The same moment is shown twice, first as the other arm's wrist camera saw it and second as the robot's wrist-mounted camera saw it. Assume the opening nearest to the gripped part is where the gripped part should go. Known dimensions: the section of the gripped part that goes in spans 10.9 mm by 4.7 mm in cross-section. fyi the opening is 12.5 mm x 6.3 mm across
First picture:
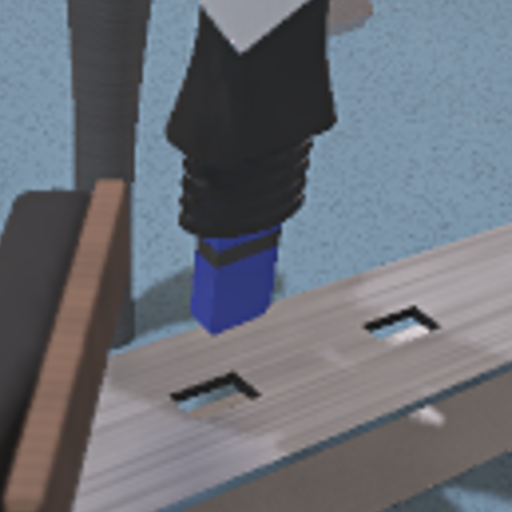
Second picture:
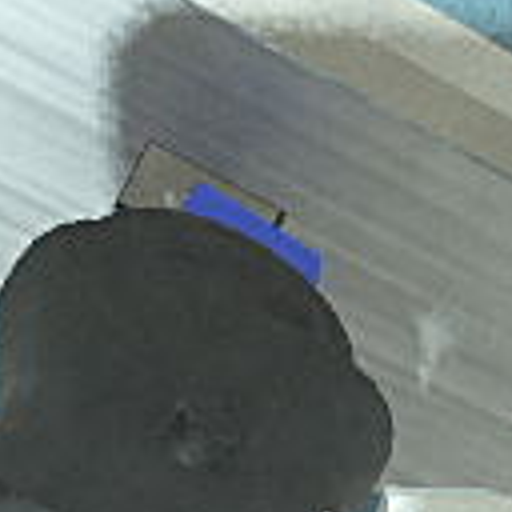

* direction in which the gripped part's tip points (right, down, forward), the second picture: [0.06, -0.32, 0.95]
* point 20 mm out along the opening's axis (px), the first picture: (241, 281)
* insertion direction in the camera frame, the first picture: [-0.19, 0.80, 0.57]
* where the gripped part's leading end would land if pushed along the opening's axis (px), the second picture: (243, 195)
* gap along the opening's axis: 11.1 mm
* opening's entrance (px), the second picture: (200, 210)
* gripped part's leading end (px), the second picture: (245, 238)
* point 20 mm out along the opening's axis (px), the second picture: (196, 295)
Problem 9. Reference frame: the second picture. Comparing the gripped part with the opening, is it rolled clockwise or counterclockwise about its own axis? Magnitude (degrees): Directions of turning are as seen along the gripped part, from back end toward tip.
2.6° clockwise
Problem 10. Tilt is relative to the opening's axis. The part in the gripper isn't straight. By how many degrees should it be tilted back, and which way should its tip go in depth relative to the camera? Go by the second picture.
3.2°, tip toward the camera
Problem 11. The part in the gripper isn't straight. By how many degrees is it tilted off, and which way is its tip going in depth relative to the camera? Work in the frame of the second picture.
3.2°, tip away from the camera
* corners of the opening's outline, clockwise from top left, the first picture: (168, 395), (233, 372), (261, 395), (196, 420)
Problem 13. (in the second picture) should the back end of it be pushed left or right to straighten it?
right
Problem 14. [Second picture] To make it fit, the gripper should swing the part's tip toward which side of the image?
Left
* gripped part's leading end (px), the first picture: (229, 318)
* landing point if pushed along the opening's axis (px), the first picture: (216, 379)
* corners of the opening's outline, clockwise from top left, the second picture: (150, 142), (285, 213), (248, 276), (114, 208)
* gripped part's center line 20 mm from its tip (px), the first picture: (242, 203)
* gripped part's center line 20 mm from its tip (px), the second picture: (215, 319)
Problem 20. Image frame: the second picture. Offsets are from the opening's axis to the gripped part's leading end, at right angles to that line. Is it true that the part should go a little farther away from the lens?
Yes
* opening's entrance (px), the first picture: (215, 395)
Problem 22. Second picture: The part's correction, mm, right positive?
-3.6 mm
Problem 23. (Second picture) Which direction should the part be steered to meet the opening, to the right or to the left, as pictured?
It should be steered to the left.
